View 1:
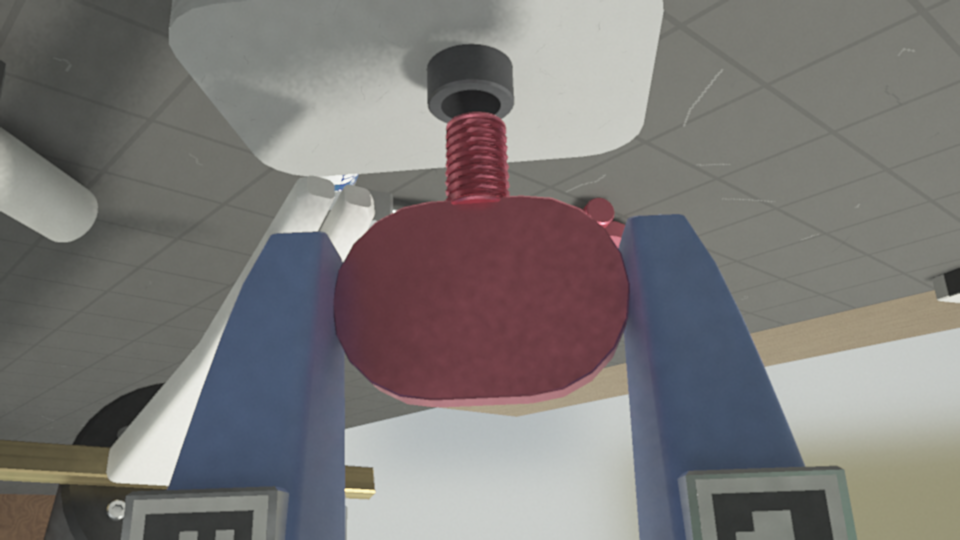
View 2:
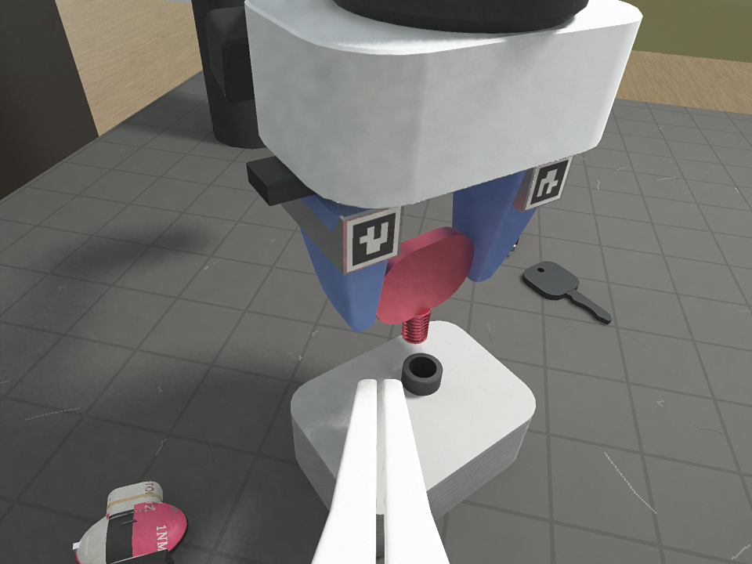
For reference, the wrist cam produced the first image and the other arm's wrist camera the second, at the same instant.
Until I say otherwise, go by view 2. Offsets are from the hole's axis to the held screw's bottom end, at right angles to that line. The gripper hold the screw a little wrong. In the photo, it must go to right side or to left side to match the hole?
Right side
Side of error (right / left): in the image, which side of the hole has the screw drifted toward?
Left
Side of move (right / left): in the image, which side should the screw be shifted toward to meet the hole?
Right
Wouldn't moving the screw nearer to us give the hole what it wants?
Yes
